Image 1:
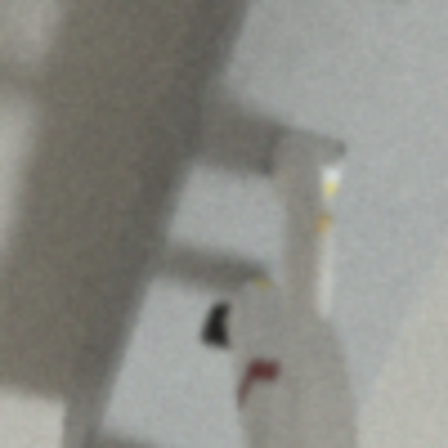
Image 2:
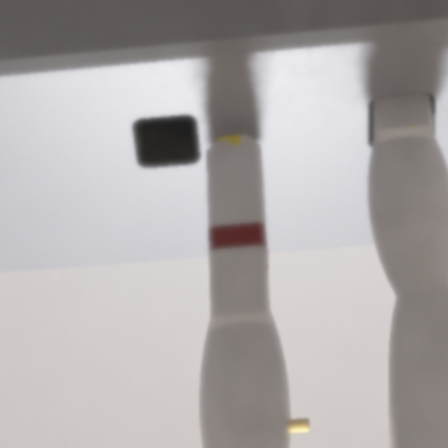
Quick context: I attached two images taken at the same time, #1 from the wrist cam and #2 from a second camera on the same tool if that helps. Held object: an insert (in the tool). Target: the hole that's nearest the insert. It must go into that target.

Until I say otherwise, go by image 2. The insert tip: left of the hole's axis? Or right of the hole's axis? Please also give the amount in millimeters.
Right, 5 mm
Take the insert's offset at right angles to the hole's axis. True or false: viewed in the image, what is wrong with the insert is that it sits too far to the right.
True
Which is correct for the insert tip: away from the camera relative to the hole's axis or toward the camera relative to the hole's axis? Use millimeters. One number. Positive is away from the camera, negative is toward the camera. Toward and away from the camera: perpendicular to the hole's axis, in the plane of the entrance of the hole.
0
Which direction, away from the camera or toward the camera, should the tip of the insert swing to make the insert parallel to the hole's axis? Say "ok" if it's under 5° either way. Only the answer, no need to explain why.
Away
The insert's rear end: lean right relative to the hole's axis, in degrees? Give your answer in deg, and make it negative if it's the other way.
0
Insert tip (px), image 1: (256, 290)
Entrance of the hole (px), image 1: (234, 328)
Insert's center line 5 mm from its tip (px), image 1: (263, 338)
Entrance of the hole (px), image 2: (166, 141)
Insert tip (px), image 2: (234, 145)
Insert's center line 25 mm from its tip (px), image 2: (245, 427)
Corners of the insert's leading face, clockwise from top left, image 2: (218, 137), (248, 134), (250, 154), (221, 157)
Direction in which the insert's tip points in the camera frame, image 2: [0.04, -0.84, 0.53]
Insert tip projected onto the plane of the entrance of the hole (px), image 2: (234, 137)
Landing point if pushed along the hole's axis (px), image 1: (256, 282)
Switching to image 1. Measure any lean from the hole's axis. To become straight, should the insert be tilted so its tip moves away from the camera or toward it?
It should be tilted so its tip moves away from the camera.
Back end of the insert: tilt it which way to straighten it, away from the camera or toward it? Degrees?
Toward the camera, 2°
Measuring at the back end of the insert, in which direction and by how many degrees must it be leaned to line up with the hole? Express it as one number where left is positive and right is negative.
+6°
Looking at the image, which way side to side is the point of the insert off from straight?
Left
